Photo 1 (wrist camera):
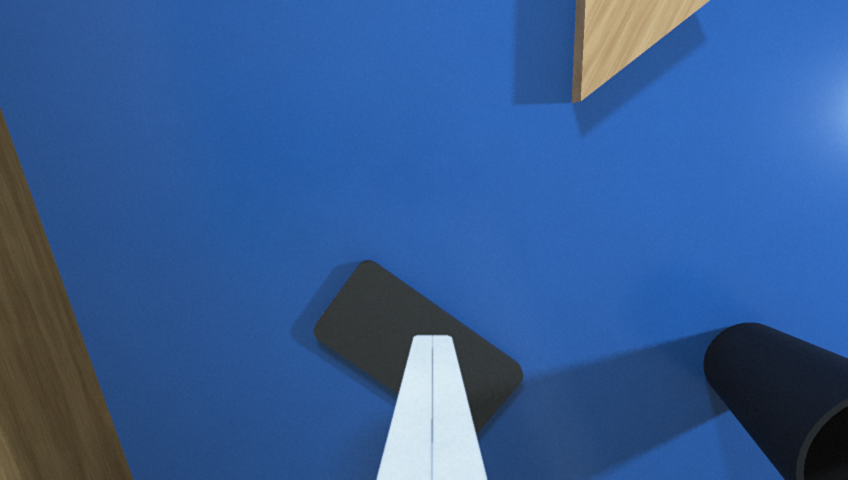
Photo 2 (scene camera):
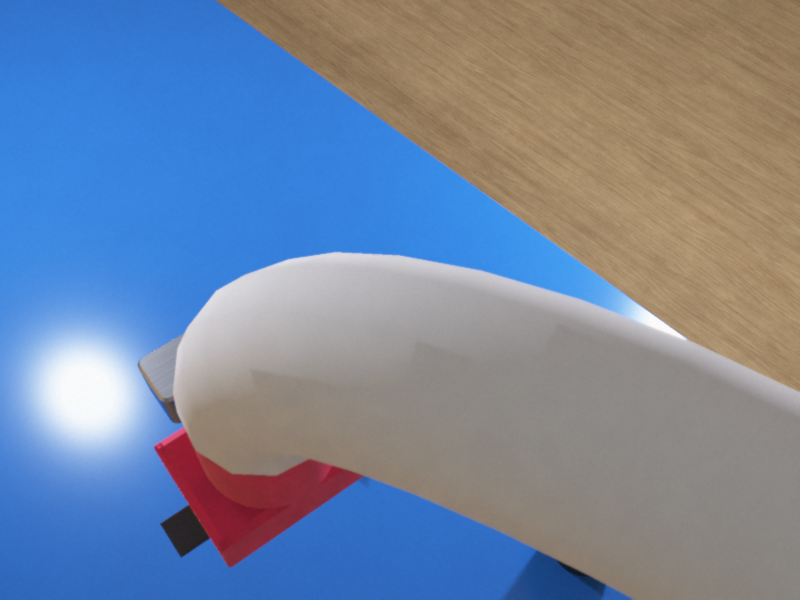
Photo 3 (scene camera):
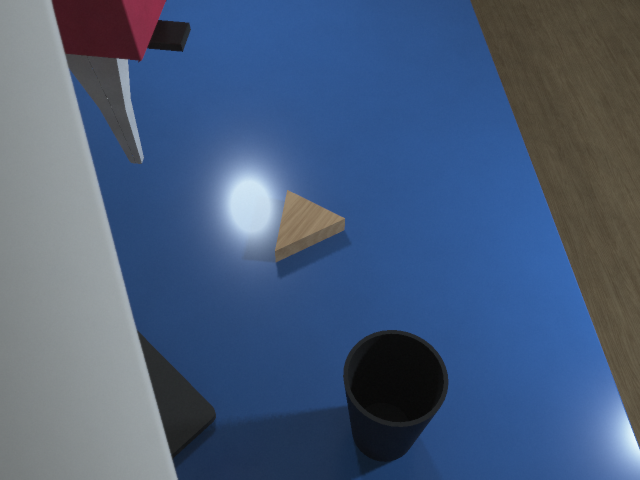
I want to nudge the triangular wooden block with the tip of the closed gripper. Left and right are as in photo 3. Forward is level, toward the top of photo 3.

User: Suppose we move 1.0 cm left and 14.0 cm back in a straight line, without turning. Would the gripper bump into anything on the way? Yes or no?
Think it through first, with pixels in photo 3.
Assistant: Path of the gripper's tip: (137, 161) to (82, 319)
Height above the table: 21.1 cm to 21.1 cm
Nothing is in the way.
Answer: No
